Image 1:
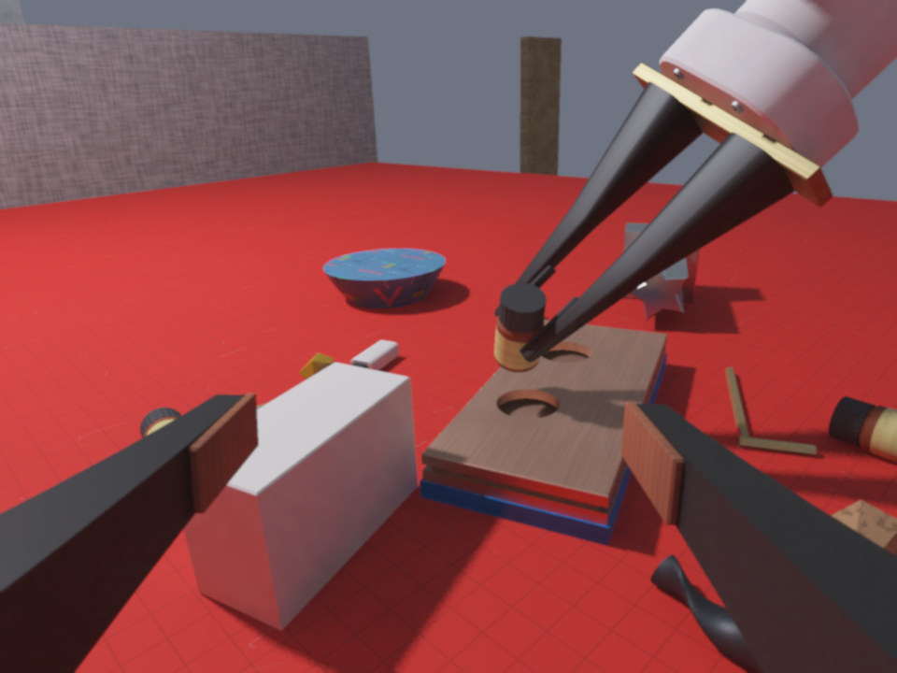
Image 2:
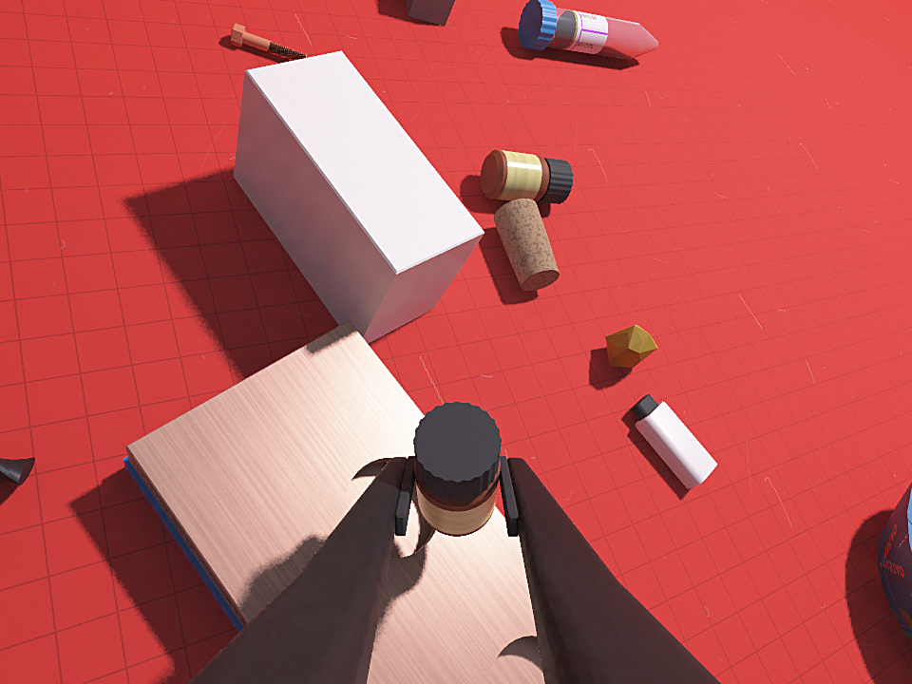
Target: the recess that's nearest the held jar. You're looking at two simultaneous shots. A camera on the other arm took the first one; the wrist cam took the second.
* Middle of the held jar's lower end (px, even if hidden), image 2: [456, 500]
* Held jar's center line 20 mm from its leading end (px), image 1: [519, 328]
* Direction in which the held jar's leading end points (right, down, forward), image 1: [0.00, 0.73, 0.69]
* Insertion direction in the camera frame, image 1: [0.04, 0.93, 0.37]
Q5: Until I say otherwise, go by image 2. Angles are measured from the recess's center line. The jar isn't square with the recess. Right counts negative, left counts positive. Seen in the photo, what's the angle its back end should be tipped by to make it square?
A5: -21°
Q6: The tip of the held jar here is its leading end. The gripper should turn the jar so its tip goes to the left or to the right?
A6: So the tip goes to the left.
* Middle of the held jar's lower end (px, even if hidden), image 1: [516, 359]
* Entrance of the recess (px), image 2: [393, 505]
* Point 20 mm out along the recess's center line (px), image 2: [414, 488]
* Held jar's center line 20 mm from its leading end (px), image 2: [457, 472]
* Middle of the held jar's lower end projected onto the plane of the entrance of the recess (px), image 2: [436, 514]
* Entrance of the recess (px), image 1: [527, 403]
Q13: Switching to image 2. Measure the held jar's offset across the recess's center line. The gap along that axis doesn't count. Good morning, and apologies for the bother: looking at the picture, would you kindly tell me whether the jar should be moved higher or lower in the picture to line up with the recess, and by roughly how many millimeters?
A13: Higher, by 1 mm
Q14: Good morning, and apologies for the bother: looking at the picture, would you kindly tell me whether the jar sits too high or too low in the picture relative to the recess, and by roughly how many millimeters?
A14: Too low, by 1 mm
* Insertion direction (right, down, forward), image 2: [-0.36, 0.46, 0.81]
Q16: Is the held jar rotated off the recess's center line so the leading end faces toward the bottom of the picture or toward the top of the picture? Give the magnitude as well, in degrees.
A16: Down, 6°
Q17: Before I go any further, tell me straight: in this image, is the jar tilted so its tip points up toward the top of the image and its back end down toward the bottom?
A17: No
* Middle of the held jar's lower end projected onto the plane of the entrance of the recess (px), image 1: [516, 391]
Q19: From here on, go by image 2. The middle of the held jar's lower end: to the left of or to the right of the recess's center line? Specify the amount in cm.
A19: Right, 1.4 cm
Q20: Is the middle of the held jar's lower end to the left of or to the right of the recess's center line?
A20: Right
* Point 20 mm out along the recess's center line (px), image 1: [528, 364]
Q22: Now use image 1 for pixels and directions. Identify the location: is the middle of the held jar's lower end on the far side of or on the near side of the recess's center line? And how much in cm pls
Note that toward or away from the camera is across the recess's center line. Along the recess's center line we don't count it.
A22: Far side, 1.3 cm
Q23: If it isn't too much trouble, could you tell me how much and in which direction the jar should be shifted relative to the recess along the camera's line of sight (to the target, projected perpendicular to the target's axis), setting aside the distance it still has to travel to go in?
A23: 13 mm toward the camera
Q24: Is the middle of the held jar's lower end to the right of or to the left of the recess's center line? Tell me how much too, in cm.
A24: Left, 0.6 cm
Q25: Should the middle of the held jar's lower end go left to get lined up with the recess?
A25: No
